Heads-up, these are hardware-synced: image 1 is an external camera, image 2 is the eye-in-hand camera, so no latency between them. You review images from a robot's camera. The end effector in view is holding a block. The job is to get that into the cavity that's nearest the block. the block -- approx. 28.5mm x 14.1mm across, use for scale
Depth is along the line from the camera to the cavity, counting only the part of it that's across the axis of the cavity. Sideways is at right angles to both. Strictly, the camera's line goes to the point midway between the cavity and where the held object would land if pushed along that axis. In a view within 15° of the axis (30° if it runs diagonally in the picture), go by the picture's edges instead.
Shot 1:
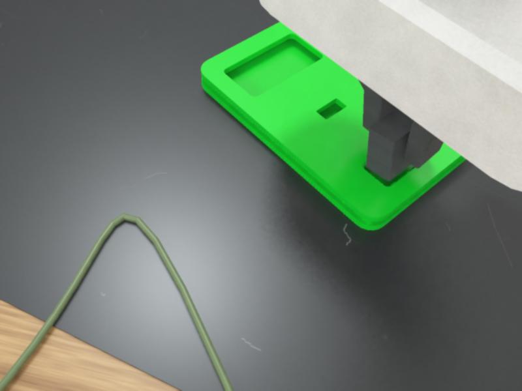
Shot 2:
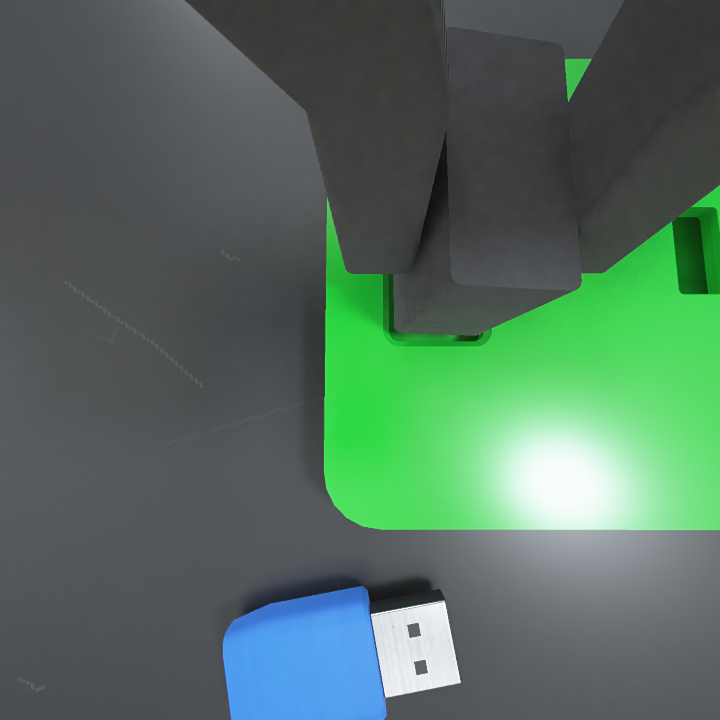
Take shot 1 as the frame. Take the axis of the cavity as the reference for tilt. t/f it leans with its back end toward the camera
false
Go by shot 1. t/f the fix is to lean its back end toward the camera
true
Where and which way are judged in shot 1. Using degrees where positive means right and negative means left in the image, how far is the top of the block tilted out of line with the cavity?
-9°
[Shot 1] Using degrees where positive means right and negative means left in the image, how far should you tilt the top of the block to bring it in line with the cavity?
9°
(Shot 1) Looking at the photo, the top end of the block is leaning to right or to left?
left
